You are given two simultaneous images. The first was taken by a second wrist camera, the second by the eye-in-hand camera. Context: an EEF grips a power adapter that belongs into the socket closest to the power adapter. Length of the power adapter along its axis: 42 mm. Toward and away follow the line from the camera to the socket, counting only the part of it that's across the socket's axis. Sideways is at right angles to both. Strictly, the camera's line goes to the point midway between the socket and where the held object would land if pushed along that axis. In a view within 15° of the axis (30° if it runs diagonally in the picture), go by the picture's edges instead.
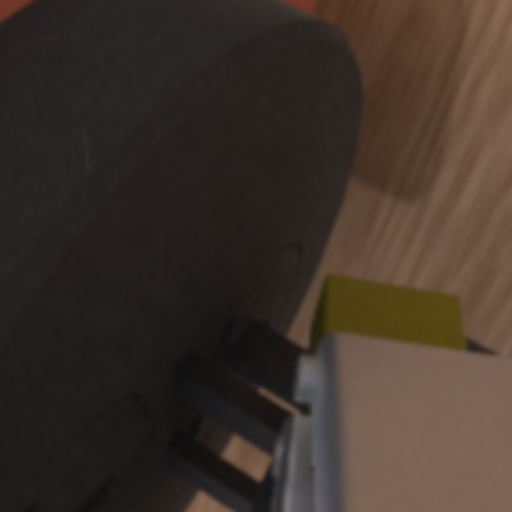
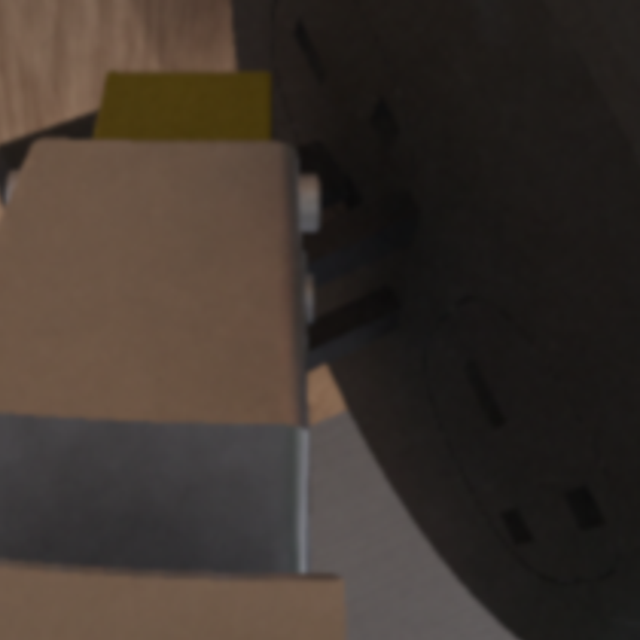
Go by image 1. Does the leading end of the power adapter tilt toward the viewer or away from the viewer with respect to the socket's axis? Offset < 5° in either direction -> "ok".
ok

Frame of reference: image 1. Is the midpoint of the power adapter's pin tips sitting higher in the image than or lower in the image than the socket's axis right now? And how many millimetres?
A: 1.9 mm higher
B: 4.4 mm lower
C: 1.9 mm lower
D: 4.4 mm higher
B

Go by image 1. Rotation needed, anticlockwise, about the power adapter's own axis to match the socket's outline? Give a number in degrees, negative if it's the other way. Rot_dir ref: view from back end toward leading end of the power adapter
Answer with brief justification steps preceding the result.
Across its leading end, its midline runs from (167, 420) to (253, 325)
Matched to the socket, that would run from (169, 408) to (249, 338)
So it's rolled about 15° anticlockwise
=> -15

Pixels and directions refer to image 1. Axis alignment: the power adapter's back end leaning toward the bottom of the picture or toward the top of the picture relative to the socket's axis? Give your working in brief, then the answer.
Leading end at (212, 371)
10 mm back along its center line: (266, 405)
If it were straight, that would be at (268, 404)
The difference has a component of 2.2 px toward the bottom of the picture
At about 6.55 px/mm, that's 2.2 / 6.55 = 0.3 mm
Its back end leans asin(0.3 / 10) = 2° that way, so its leading end points toward the top of the picture
=> down

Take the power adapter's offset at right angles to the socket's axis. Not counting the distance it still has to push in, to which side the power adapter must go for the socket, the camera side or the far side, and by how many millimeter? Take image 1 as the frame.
To the far side, 13.9 mm.

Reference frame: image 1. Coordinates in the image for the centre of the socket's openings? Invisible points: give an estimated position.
(237, 354)

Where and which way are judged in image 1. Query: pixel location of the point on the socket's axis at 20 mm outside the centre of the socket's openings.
(341, 413)

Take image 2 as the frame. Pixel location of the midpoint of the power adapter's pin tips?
(363, 209)

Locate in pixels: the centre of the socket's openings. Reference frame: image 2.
(334, 100)

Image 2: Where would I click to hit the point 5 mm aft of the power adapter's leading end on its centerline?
(329, 224)

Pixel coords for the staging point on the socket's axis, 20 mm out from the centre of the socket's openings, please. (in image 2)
(188, 149)

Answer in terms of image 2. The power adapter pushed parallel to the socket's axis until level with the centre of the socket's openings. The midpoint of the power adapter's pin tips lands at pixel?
(369, 206)

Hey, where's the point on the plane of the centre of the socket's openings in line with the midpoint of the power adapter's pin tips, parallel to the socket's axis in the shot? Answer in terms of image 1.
(207, 368)

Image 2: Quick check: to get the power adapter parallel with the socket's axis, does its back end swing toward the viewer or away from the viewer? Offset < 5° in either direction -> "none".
none

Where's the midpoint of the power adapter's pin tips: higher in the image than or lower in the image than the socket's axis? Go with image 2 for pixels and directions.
lower

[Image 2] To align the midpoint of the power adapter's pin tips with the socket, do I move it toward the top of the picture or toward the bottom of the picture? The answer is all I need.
up
